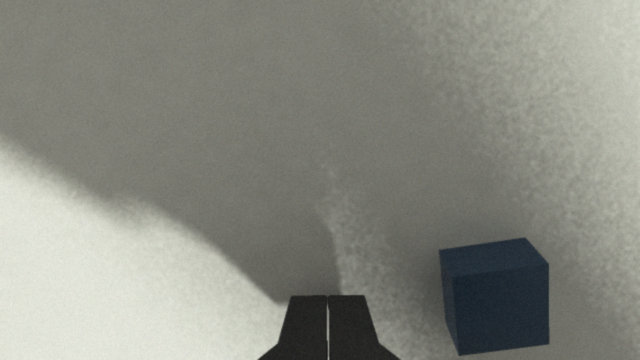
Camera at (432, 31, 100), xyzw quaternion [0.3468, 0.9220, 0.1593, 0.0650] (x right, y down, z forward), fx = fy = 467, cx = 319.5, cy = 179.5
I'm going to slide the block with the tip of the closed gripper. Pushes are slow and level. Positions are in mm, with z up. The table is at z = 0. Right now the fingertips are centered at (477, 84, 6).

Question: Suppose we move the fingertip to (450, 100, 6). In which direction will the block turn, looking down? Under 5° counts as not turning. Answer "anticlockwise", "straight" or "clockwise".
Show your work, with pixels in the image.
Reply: The push goes from (327, 318) to (462, 300).
In the image, it goes mostly right.
The center of mass is at (492, 295).
The push's line passes through the center of mass.
Pushing right, through the center of mass, slides it with almost no turn.
Answer: straight
